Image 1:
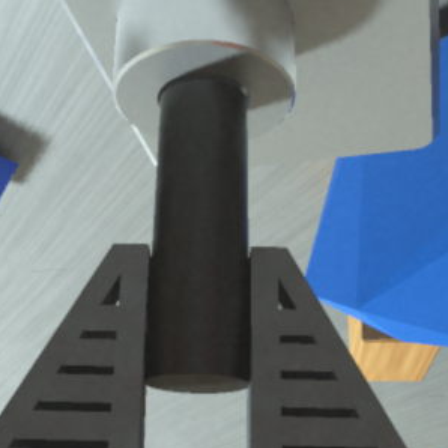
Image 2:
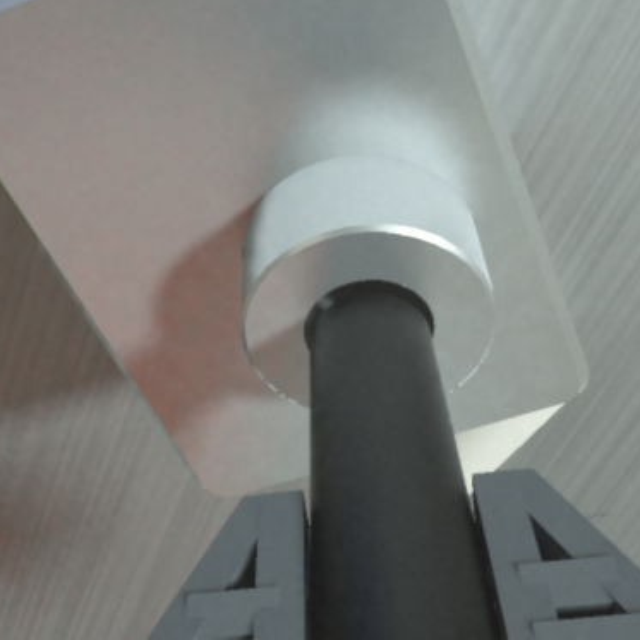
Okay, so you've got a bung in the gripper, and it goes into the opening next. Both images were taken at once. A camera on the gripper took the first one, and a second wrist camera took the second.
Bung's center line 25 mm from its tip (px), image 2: [398, 583]
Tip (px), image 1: [203, 101]
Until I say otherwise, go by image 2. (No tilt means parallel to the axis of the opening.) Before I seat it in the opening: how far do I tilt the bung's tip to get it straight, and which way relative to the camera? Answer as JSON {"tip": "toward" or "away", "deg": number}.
{"tip": "toward", "deg": 6}
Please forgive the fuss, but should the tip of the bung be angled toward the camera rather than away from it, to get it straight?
Yes
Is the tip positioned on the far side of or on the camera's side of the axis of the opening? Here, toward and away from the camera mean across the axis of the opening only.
Far side
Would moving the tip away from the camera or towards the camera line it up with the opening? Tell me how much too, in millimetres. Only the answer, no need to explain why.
Towards, 0.8 mm
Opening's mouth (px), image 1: [203, 100]
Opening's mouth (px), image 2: [369, 330]
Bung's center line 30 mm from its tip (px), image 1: [197, 343]
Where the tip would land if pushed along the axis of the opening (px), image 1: [204, 96]
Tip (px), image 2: [370, 342]
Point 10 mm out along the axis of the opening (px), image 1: [202, 172]
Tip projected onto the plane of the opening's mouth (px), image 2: [369, 337]
